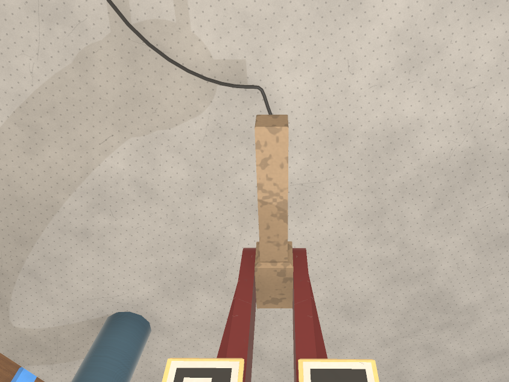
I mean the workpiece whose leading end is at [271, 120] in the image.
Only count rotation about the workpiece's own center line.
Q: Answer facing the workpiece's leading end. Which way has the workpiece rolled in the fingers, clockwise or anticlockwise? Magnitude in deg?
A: anticlockwise, 1 degree
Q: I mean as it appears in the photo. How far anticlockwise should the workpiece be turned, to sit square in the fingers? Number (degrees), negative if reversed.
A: -1
